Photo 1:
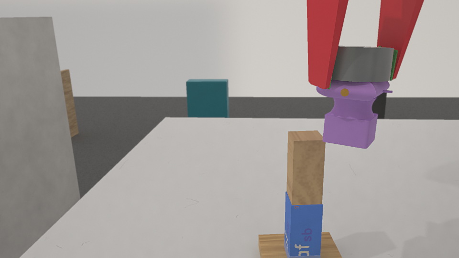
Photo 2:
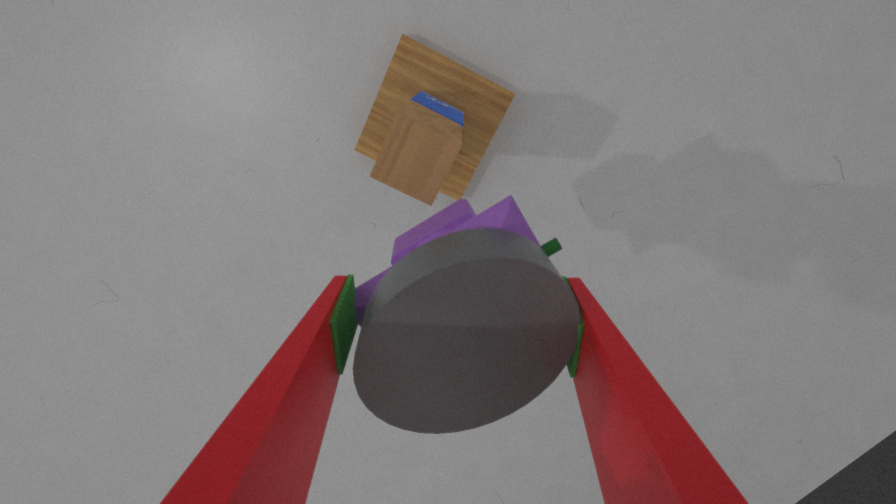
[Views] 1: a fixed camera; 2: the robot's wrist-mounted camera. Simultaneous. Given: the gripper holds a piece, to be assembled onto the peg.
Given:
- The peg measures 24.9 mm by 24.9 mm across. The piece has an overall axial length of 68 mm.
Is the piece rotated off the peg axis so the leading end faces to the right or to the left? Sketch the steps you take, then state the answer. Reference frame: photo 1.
Leading end at [348, 140]
50 mm back along its center line: [356, 72]
If it were straight, that would be at [353, 73]
The difference has a component of 2.8 px to the right
At about 1.49 px/mm, that's 2.8 / 1.49 = 1.9 mm
Its rear end leans asin(1.9 / 50) = 2° that way, so its leading end points to the left
=> left

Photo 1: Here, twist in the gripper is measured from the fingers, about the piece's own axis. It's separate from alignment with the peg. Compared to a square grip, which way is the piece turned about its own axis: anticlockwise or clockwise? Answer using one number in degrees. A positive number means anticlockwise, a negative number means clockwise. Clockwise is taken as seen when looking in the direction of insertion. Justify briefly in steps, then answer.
Across its leading end, its midline runs from [327, 137] to [371, 144]
Square in the fingers, that would run from [333, 135] to [365, 146]
So it's rolled about 32° anticlockwise
=> 32

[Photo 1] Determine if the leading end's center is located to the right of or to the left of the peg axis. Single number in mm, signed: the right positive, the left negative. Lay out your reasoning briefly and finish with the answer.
Leading end at [348, 140], peg at [306, 135]
Gap along the axis ≈ 3.2 mm
Pushed straight on, it lands at [348, 144]
Its miss has a component of 42.9 px to the right
Scale that way ≈ 1.33 px/mm
Offset = 42.9 / 1.33 = 32.3 mm
=> 32.3

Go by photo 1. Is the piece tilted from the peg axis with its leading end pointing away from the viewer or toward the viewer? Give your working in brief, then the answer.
If it were straight, the piece would be seen about 72° from end-on
It's seen about 76° from end-on
Its rear end leans 76 - 72 = 4° away from the viewer, so its leading end points toward the viewer
=> toward

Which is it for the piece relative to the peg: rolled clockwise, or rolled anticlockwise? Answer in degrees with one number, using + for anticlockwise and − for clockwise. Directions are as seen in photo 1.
-32

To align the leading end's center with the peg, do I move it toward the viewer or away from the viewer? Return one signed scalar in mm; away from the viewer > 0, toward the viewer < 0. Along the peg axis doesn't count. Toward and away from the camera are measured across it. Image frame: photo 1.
16.1

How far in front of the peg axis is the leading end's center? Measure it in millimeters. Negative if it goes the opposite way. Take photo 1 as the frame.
16.1
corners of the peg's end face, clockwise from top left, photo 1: [287, 131], [317, 130], [325, 139], [293, 140]
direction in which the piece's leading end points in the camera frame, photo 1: [-0.03, 0.97, 0.24]
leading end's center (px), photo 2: [450, 252]
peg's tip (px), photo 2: [414, 161]
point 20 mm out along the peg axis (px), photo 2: [409, 173]
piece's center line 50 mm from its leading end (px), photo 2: [460, 315]
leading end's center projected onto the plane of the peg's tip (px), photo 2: [450, 249]

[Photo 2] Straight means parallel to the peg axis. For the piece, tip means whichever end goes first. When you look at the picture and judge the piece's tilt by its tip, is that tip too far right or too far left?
The tip is too far left.

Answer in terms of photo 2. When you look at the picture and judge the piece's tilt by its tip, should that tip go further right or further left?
The tip should go further right.

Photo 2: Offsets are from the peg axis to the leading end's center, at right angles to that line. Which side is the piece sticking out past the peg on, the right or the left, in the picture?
right

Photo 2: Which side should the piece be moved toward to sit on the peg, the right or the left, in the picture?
left
